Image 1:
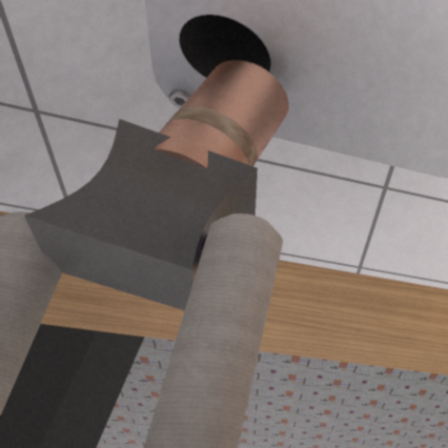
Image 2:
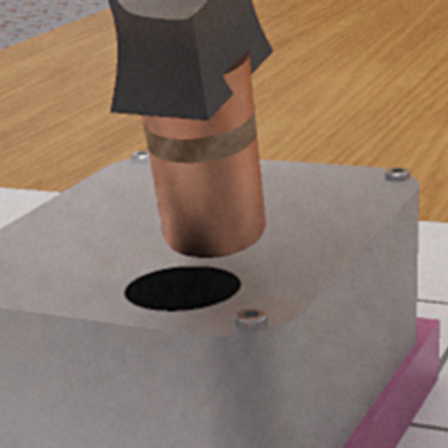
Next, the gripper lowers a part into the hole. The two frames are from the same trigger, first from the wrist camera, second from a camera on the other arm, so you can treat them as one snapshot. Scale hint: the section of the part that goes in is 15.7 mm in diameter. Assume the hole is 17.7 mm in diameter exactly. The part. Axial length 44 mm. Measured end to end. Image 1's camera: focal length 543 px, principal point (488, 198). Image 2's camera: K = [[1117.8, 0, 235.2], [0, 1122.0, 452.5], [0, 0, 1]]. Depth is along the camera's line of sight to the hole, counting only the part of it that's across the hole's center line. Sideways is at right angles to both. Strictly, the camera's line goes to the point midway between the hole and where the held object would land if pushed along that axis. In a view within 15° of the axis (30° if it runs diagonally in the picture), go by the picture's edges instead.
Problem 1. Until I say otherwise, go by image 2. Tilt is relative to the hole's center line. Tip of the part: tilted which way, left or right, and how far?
3° to the right

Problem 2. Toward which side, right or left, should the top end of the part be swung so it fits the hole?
right

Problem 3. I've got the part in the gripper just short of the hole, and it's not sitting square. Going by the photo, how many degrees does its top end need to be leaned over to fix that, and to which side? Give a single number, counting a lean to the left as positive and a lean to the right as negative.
-3°

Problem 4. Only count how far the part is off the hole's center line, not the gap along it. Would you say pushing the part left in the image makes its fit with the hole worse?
No

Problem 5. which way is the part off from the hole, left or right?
right

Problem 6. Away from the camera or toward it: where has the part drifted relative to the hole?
Away from it

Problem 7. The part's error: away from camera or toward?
Away from the camera.

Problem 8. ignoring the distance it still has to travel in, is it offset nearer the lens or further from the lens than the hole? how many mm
further from the lens, 4.9 mm

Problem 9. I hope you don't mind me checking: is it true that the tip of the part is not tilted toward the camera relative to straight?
Yes

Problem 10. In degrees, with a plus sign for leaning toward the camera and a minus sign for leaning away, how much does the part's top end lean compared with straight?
+10°

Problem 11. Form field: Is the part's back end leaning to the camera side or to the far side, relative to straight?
The back end leans 10° to the camera side.
